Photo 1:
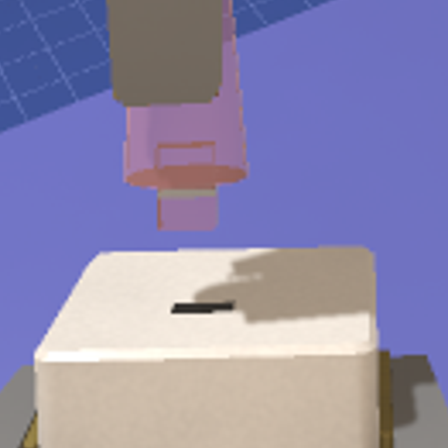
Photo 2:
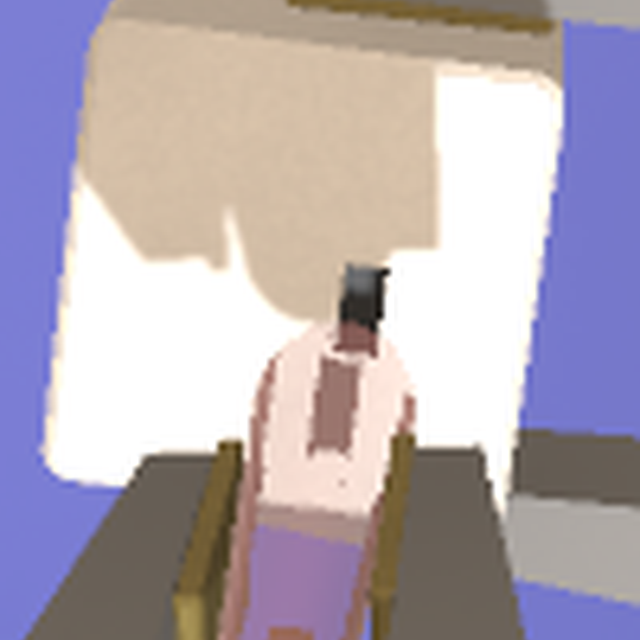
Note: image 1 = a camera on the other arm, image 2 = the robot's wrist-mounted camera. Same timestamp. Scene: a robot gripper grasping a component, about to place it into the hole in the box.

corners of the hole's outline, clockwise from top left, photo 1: [173, 303], [235, 302], [232, 312], [169, 313]
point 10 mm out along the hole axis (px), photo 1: [199, 204]
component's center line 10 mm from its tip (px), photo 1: [184, 122]
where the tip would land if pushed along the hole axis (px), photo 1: [191, 306]
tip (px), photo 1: [188, 227]

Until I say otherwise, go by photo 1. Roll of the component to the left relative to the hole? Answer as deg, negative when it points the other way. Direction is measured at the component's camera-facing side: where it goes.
-1

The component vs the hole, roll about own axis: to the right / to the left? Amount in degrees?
right, 1°

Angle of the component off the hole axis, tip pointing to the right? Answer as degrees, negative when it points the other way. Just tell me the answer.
0

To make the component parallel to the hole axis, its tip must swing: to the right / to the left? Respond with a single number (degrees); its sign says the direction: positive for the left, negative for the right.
0
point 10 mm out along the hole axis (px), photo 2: [348, 379]
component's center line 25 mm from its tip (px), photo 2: [298, 593]
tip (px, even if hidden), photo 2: [341, 380]

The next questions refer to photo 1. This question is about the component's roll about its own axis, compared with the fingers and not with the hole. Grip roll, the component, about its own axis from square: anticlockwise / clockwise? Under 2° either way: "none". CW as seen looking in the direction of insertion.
clockwise
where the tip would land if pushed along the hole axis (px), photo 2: [350, 327]

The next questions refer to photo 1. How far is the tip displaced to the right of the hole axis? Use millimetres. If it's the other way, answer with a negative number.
-1.1
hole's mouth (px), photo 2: [361, 310]

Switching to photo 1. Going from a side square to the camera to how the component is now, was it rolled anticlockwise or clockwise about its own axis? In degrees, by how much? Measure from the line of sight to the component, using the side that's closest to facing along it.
Unclear from this view: probably between 30° clockwise and 2° clockwise. I'd look again from closer, or from another side.
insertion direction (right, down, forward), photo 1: [0.02, 0.99, 0.11]
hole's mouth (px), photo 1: [202, 307]

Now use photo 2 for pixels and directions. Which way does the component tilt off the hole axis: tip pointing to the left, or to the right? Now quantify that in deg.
0°
